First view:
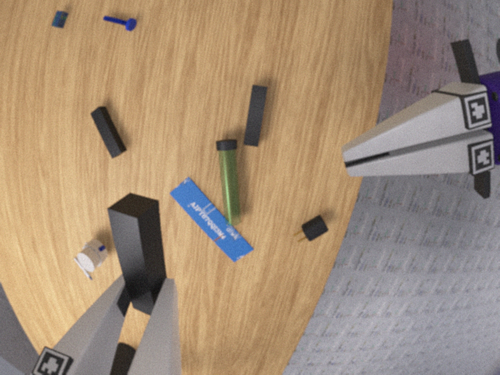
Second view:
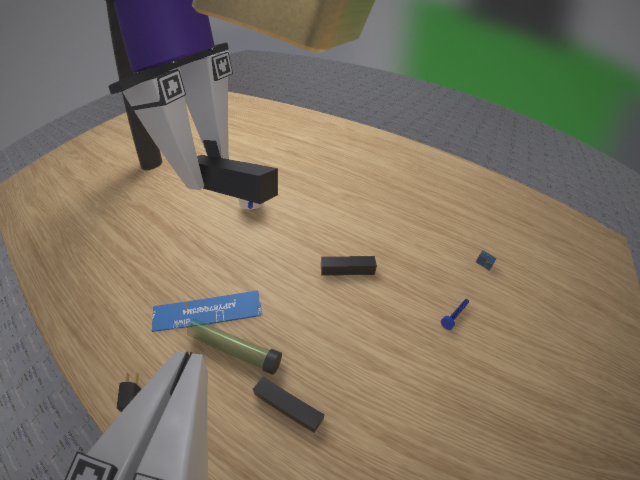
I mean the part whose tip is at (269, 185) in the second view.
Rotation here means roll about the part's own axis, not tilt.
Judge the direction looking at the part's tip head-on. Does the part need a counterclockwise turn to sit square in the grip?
Yes
